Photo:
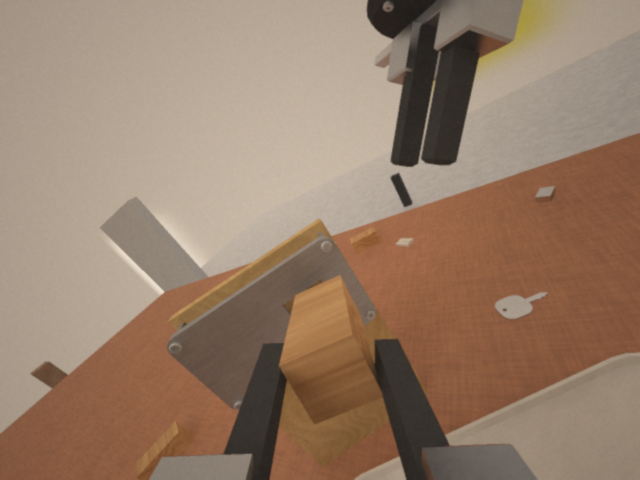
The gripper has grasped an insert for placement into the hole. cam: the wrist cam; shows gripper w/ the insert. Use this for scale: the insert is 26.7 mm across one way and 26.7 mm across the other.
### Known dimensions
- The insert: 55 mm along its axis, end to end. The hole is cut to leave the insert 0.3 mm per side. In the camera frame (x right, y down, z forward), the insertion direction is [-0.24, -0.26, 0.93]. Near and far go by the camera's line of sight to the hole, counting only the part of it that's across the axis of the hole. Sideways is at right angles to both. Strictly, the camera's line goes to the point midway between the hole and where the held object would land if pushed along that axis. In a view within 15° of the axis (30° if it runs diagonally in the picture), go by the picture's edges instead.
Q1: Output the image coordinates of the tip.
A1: (328, 305)
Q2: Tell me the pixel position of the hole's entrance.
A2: (313, 308)
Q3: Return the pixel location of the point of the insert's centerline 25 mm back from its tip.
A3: (329, 331)
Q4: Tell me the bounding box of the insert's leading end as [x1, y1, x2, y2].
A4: [295, 274, 360, 334]
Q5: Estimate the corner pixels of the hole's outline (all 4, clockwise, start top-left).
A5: (282, 305), (320, 279), (342, 311), (306, 335)
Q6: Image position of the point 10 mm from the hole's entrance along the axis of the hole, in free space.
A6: (316, 317)
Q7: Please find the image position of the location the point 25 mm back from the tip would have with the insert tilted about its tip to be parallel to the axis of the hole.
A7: (342, 333)
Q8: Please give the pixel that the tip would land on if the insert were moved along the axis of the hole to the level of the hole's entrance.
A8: (321, 291)
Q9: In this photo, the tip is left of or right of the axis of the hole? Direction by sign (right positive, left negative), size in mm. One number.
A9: 8.5
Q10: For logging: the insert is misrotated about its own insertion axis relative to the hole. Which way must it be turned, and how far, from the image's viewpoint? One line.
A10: counterclockwise 6 degrees
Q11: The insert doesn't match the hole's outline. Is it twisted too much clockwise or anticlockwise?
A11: clockwise
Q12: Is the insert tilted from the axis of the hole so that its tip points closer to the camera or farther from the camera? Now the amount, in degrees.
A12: 7 degrees farther
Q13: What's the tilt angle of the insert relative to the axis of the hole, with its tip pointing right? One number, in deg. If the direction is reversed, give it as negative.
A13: 11
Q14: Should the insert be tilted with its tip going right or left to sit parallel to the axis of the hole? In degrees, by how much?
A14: 11 degrees left
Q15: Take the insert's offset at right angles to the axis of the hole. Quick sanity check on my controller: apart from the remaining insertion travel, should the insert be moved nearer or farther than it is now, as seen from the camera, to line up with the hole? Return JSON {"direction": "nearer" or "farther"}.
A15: {"direction": "farther"}
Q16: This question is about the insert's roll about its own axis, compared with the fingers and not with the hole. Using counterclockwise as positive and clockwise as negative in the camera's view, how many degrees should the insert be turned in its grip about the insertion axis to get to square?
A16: -24°
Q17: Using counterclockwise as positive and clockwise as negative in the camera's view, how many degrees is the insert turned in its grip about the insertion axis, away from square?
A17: +24°
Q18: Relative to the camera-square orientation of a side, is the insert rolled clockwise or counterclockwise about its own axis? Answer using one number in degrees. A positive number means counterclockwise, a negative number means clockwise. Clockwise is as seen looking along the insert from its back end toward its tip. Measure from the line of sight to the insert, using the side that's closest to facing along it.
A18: 23
